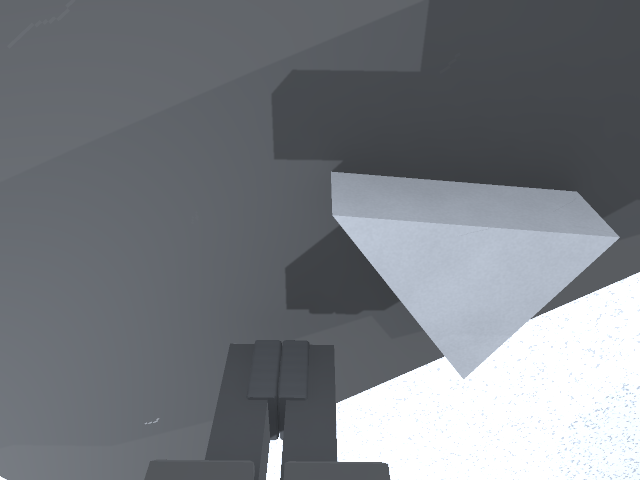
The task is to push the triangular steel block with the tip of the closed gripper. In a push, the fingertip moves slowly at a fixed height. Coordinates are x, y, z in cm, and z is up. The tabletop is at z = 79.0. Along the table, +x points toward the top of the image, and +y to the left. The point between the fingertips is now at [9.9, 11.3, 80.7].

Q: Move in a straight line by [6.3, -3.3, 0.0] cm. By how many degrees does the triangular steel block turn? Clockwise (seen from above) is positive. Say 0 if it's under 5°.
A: 50

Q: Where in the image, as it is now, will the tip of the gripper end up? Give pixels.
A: [414, 169]

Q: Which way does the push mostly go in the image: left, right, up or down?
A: up

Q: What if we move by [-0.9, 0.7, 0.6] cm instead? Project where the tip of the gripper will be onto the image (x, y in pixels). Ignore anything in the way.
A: [259, 397]

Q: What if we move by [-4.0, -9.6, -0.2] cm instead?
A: [561, 437]
